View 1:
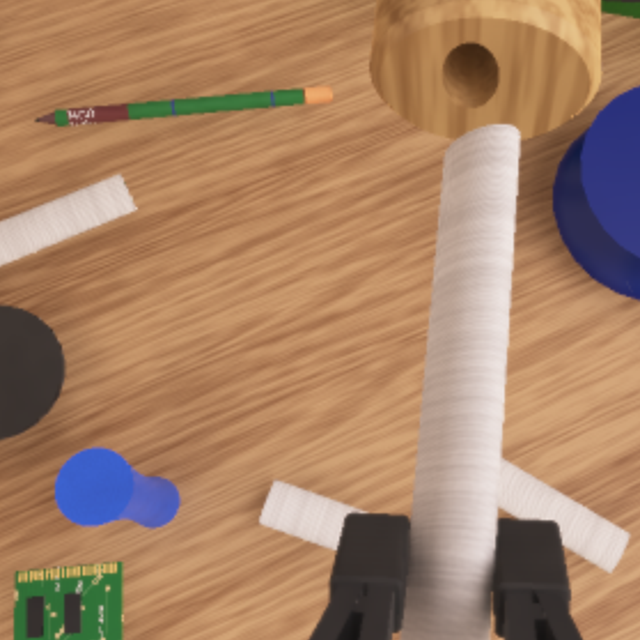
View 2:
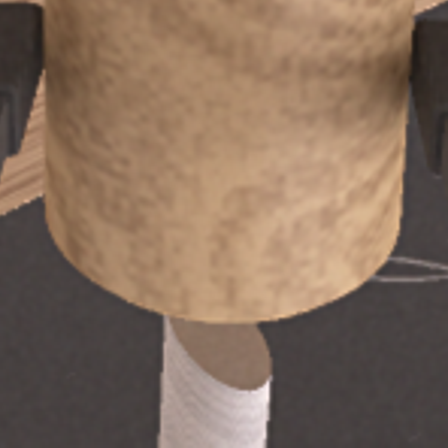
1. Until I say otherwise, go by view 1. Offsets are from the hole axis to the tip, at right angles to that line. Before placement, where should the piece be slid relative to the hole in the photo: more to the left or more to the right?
It should be slid more to the left.
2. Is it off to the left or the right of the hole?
right
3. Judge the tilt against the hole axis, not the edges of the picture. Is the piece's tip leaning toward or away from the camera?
It's leaning toward the camera.
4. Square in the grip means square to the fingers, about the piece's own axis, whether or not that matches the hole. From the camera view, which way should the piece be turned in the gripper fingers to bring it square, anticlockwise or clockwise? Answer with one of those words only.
anticlockwise
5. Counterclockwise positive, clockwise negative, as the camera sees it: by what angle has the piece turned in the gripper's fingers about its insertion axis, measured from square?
-31°
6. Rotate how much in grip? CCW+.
+31°
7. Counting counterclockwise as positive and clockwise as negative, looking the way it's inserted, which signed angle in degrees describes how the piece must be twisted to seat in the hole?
31°
